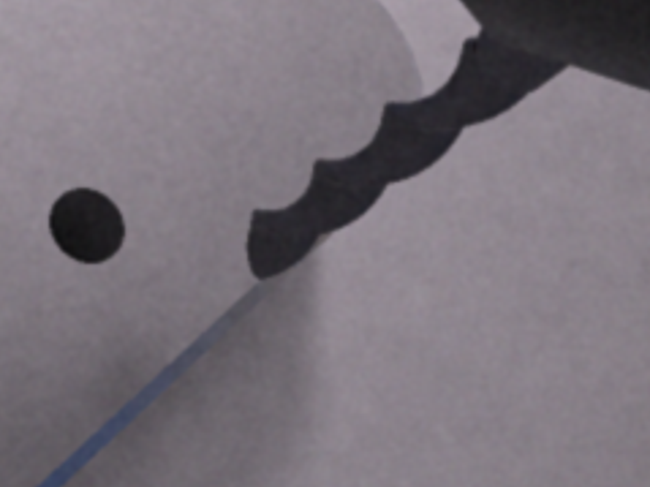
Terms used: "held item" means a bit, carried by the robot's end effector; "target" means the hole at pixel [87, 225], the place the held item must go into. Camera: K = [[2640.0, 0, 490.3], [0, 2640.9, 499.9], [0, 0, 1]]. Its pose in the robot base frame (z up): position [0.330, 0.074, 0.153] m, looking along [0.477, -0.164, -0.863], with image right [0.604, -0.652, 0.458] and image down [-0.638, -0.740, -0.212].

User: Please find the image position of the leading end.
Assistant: (260, 247)
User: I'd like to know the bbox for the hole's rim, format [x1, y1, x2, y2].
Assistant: [49, 187, 124, 263]
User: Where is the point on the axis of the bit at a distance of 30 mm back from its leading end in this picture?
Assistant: (496, 67)
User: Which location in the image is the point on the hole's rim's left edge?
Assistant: (48, 219)
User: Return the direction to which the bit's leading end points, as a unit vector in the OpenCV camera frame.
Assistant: [-0.42, 0.18, 0.89]
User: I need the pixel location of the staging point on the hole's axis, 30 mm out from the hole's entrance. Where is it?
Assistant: (295, 33)
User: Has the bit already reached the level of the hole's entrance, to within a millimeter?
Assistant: no
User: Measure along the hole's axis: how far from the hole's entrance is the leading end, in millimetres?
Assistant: 11.0 mm
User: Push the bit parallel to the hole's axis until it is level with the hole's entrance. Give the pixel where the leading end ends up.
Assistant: (187, 304)
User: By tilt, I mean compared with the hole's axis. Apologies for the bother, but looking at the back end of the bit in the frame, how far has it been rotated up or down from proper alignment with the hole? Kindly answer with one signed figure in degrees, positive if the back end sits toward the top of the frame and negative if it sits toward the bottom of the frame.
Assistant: -2°
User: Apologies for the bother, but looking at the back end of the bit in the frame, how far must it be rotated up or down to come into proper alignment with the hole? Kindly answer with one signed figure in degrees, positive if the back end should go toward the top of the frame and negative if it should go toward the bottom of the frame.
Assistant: +2°
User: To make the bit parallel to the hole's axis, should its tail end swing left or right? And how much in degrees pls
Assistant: right, 2 degrees
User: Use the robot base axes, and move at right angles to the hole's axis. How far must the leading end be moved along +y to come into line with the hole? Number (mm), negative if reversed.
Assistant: 7.1
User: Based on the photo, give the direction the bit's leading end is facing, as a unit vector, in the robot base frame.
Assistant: [0.06, 0.00, -1.00]
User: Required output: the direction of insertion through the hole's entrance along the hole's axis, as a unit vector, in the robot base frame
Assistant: [0.00, 0.00, -1.00]
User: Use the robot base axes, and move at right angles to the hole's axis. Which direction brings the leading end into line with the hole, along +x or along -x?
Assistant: -x
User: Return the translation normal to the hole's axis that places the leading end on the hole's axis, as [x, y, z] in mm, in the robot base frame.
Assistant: [-1.4, 7.1, 0.0]
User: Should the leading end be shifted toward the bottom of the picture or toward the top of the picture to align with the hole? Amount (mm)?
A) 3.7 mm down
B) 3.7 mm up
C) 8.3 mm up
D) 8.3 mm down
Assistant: B
